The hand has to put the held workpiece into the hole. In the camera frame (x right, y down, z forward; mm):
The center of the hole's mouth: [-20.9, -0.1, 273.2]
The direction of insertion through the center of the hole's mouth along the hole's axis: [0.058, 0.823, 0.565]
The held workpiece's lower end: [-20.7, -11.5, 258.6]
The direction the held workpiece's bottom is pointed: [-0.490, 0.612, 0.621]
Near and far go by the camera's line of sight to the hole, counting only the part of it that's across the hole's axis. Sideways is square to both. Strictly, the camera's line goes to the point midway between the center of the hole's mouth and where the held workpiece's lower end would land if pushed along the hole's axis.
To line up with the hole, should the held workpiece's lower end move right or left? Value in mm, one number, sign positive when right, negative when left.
-0.5

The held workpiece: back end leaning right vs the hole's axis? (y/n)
Yes

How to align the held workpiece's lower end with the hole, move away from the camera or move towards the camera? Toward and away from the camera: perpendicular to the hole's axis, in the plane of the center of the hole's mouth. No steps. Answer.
Away

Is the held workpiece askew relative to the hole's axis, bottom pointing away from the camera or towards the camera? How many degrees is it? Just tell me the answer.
16 degrees away
